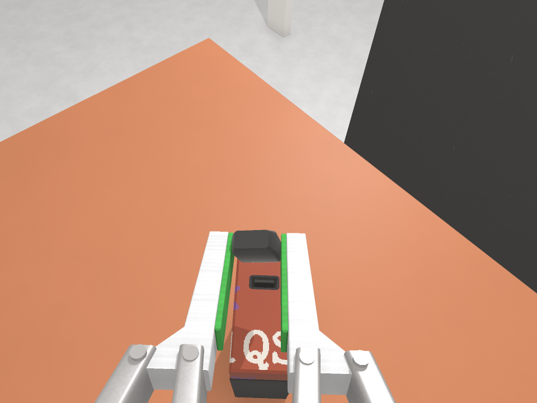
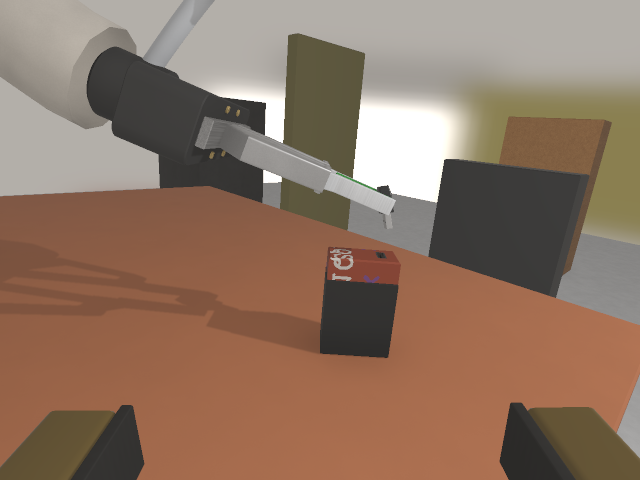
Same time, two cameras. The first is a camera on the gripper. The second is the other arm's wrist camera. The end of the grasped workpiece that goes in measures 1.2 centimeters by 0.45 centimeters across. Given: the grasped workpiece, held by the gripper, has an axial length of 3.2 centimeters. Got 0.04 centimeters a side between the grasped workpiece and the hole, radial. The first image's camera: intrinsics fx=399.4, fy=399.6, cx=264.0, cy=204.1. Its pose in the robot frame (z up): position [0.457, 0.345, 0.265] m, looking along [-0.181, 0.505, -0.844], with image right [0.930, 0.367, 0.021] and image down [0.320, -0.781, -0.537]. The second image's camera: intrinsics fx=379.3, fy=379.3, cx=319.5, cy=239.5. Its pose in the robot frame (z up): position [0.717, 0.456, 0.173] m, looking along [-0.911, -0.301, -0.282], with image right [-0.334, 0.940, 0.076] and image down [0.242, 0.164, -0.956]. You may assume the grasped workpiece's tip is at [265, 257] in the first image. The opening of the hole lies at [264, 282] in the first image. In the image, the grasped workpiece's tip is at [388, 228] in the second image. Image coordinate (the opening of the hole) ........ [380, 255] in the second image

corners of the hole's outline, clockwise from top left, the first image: [251, 276], [277, 277], [277, 288], [250, 287]
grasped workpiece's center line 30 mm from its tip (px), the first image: [252, 240]
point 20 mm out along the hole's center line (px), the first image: [265, 265]
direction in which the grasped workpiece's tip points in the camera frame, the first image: [0.17, 0.33, 0.93]
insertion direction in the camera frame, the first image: [-0.02, 0.54, 0.84]
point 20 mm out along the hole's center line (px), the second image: [384, 230]
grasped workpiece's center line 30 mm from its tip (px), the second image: [383, 189]
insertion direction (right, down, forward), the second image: [-0.08, 0.96, 0.28]
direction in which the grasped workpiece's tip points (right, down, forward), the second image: [0.15, 0.98, 0.10]
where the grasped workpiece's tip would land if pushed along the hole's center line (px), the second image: [384, 255]
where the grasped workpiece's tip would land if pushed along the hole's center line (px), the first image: [264, 276]
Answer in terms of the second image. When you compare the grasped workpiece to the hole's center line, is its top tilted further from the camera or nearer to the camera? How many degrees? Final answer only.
further, 8°
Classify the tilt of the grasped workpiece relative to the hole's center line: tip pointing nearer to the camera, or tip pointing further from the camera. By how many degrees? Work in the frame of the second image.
nearer, 8°
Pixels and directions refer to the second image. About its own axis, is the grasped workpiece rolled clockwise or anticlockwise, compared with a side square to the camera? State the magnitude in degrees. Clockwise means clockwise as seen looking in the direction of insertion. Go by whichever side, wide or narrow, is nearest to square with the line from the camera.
Hard to tell from this view: somewhere between 0° and 30° anticlockwise. A closer look or another angle would help.
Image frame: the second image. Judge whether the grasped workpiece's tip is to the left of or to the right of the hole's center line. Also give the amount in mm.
right, 3.0 mm
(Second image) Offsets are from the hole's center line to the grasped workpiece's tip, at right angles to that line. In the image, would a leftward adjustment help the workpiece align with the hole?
Yes
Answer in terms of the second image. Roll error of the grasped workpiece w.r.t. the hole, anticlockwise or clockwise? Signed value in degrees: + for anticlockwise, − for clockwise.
0
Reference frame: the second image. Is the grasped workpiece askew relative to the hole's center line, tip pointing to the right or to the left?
right
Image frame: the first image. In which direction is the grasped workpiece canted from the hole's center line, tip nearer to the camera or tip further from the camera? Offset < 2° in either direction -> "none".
further
